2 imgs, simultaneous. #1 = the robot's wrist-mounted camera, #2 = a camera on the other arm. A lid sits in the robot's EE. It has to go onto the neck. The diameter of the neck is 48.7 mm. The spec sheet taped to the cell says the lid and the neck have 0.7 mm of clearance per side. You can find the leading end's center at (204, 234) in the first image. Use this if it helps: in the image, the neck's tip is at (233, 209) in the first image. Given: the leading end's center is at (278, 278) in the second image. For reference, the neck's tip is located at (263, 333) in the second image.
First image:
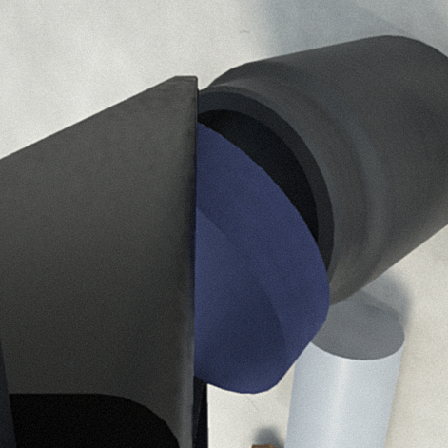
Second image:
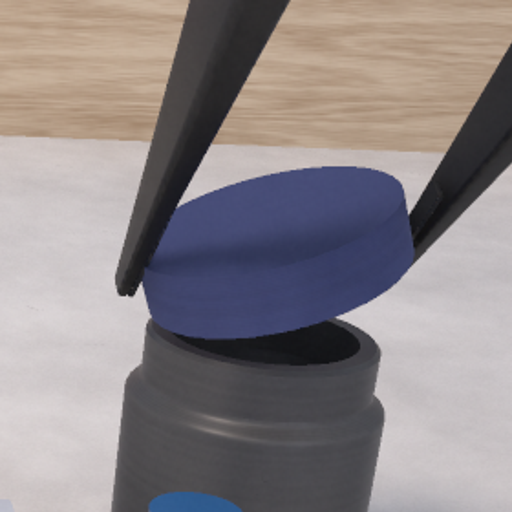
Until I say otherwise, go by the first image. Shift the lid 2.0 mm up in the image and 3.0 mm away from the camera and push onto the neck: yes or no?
No. Tilt the lid's tail end 17° up in the image and 12° toward the camera, pivoting on its leading end. Then make that move, and guide it straight on.
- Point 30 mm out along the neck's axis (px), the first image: (119, 260)
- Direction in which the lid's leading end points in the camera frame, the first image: [0.58, -0.58, 0.57]
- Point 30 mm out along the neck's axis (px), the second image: (284, 190)
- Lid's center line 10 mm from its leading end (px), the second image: (268, 233)
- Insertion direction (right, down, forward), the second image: [-0.07, 0.91, 0.41]
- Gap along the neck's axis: 12.8 mm
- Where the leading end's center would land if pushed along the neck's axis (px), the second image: (269, 338)
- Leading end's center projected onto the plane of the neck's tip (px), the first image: (247, 213)

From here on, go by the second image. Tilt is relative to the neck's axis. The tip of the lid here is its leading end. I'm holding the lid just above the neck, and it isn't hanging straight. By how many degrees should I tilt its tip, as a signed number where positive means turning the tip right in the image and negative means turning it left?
-19°

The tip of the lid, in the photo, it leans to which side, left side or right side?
right

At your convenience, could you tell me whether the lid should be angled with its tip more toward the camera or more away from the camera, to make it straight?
Toward

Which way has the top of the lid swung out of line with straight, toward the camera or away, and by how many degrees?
Toward the camera, 8°
